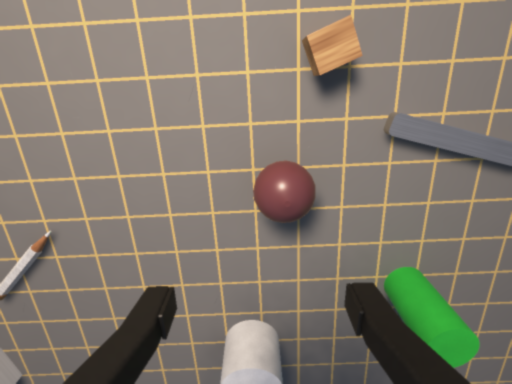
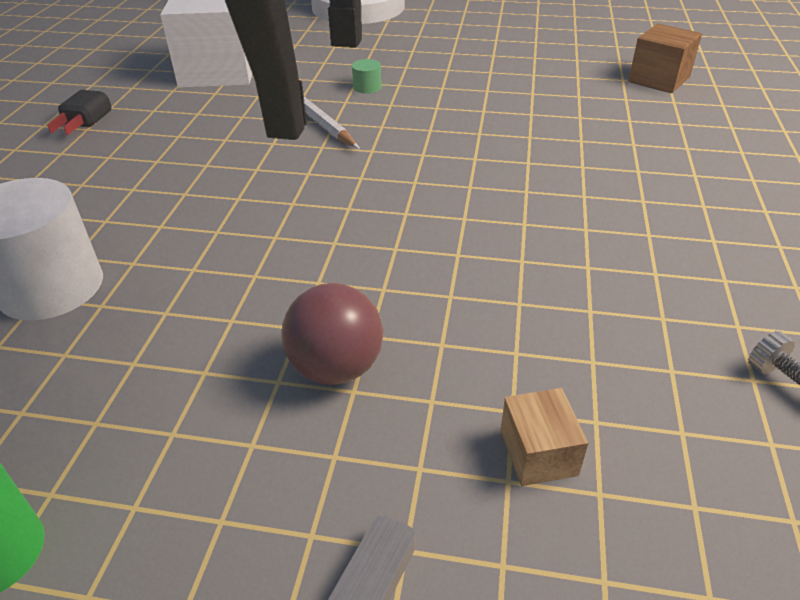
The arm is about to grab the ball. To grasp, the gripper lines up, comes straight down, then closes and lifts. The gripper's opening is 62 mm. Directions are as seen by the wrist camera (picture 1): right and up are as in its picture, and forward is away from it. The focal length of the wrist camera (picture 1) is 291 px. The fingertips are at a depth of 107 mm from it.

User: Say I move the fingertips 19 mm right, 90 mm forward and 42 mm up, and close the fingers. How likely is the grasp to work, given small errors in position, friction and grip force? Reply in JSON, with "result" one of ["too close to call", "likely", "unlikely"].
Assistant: {"result": "too close to call"}

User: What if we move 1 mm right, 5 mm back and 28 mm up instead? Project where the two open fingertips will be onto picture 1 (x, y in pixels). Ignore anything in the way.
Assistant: [175, 222] and [353, 218]

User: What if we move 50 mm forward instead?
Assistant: [201, 263] and [316, 261]

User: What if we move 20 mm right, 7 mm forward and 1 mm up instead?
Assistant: [232, 288] and [390, 285]

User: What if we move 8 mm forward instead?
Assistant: [181, 289] and [338, 286]

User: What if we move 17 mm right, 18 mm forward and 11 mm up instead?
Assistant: [227, 257] and [372, 254]

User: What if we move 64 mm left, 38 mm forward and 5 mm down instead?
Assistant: [68, 280] and [192, 278]

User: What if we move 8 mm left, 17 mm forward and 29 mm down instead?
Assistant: [169, 351] and [314, 348]
